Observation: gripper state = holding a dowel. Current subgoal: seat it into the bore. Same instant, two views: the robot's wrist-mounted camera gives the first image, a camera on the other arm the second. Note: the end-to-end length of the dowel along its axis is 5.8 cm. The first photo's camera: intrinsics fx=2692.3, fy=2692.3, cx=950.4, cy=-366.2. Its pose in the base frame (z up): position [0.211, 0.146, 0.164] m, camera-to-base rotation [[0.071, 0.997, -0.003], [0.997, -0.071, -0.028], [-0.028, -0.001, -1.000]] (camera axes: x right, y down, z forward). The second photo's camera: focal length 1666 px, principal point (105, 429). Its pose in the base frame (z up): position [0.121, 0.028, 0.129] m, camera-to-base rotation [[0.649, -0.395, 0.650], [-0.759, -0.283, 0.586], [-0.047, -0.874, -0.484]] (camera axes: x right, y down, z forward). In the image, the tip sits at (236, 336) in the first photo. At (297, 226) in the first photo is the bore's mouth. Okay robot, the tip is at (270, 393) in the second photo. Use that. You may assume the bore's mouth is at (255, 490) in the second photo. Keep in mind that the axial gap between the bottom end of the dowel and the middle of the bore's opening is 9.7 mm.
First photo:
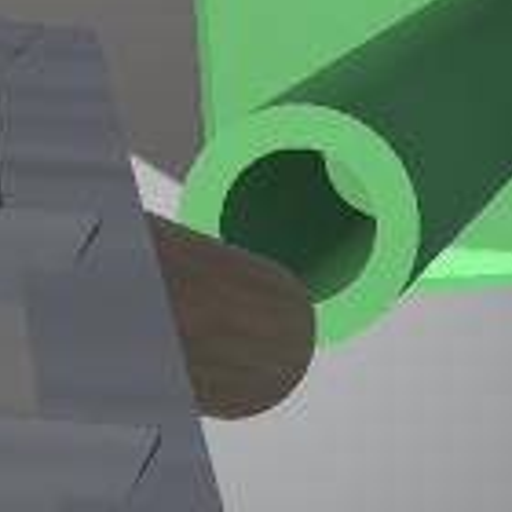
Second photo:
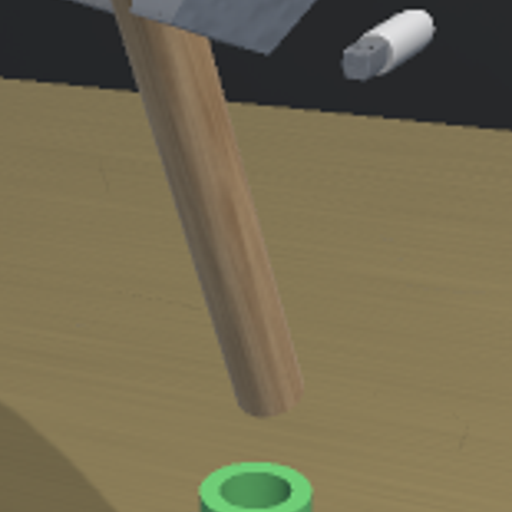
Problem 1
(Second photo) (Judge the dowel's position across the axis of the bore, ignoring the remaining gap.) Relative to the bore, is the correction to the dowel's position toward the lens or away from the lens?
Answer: Toward the lens
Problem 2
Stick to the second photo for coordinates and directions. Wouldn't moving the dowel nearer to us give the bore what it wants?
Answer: Yes
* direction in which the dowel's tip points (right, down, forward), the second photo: [0.28, 0.71, 0.64]
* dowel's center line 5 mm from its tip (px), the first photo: (203, 327)
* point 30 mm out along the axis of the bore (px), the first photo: (57, 420)
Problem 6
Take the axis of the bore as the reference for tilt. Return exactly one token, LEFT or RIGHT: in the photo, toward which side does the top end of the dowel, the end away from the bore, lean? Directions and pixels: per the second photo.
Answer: LEFT
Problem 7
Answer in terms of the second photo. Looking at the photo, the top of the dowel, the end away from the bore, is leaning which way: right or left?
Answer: left
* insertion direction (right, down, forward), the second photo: [0.05, 0.87, 0.48]
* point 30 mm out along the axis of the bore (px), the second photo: (254, 203)
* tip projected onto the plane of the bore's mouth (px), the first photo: (300, 280)
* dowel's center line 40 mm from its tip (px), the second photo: (164, 34)
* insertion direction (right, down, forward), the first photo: [0.03, 0.00, 1.00]
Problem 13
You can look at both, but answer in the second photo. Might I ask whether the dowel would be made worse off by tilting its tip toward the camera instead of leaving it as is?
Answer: No
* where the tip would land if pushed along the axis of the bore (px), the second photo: (270, 480)
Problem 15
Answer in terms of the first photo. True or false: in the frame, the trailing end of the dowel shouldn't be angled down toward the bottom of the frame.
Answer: False
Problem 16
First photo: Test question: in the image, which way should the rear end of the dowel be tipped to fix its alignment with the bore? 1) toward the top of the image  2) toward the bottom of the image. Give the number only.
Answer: 2
